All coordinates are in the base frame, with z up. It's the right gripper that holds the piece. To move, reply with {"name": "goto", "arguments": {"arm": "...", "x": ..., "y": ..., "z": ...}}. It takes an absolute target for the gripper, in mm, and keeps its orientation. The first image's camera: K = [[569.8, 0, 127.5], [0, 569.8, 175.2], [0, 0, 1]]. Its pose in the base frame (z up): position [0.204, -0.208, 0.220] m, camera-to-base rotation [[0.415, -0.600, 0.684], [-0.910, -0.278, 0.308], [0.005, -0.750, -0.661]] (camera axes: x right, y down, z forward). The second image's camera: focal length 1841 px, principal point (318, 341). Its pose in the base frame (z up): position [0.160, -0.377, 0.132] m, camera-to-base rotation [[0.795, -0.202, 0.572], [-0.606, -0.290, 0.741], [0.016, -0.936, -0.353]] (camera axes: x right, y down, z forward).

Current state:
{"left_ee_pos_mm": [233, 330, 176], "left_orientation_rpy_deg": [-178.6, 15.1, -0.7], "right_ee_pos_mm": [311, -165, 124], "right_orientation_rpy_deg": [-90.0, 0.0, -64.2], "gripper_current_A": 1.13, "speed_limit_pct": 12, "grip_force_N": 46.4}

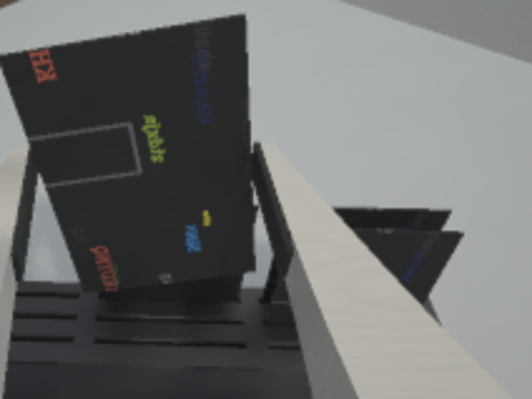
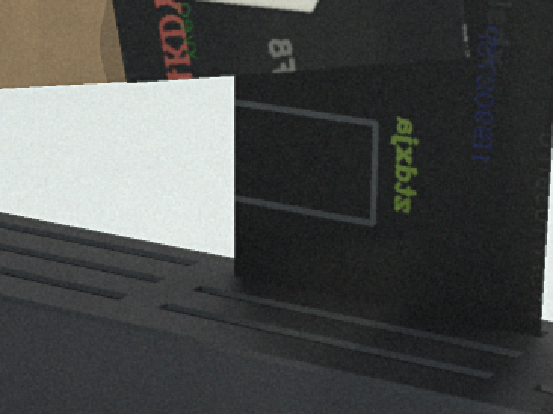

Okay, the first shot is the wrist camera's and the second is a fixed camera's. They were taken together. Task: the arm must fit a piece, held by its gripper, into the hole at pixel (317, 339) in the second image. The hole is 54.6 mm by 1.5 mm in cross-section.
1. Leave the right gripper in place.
{"name": "goto", "arguments": {"arm": "right", "x": 311, "y": -165, "z": 124}}
